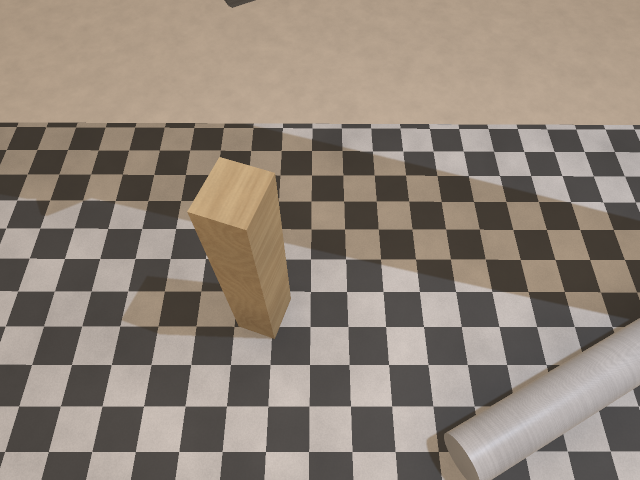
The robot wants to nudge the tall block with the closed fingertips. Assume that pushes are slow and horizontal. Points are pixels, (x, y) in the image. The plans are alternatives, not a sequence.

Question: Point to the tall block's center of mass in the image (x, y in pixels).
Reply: [252, 266]

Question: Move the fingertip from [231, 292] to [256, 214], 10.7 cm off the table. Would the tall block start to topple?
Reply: Yes

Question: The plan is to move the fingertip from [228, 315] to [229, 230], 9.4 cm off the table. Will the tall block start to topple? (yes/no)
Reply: yes
